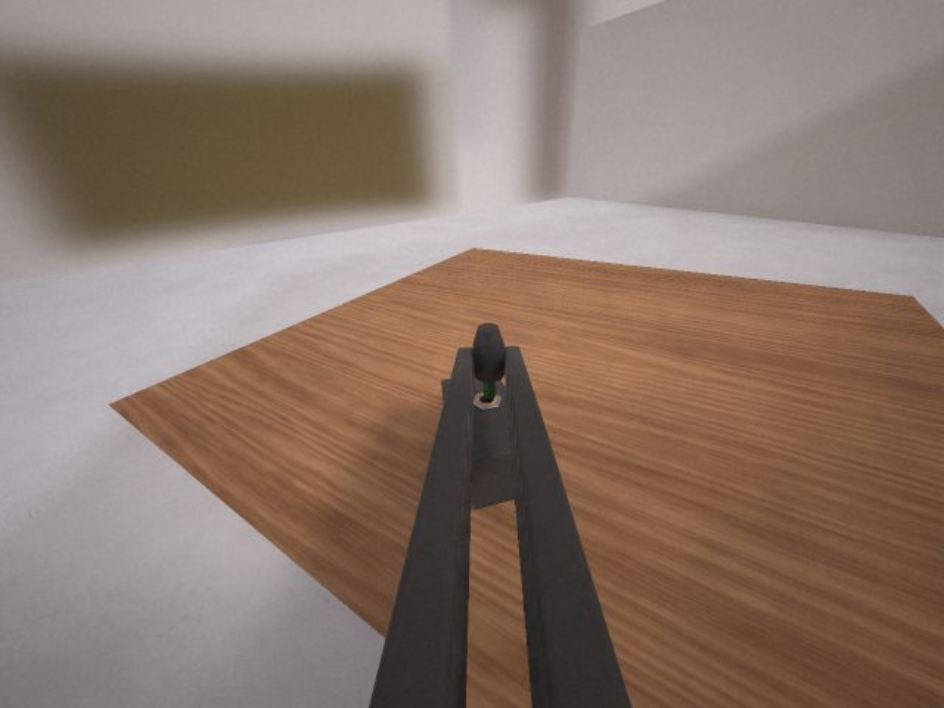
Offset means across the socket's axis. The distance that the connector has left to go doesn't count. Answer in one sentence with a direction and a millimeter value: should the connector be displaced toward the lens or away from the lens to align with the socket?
It should be displaced 2.5 mm away from the lens.
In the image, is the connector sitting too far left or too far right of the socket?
Right
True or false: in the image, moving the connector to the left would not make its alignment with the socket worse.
True
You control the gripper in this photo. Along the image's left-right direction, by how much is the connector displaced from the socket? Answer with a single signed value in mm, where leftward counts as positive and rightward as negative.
-1.5 mm
